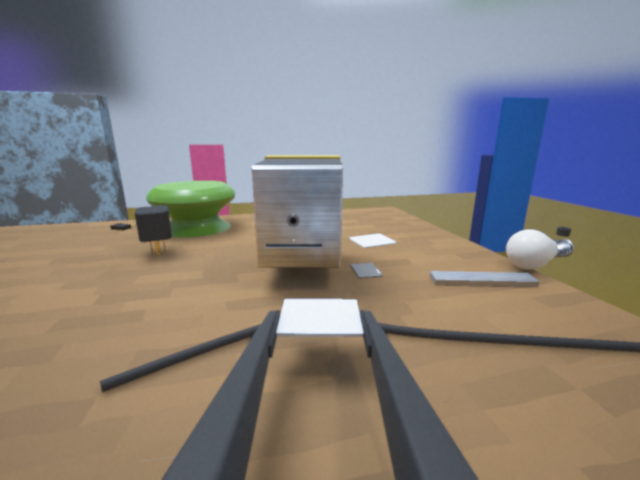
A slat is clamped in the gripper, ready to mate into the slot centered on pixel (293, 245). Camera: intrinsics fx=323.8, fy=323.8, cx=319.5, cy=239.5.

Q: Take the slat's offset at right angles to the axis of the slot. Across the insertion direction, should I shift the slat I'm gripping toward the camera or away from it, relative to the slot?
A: I should shift it toward the camera.

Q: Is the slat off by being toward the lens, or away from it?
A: Away from the lens, 12.2 mm.

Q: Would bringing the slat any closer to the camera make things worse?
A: No

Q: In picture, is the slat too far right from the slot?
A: Yes

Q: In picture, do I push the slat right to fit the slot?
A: No

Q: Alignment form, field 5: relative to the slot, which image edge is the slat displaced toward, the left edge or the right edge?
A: Right edge
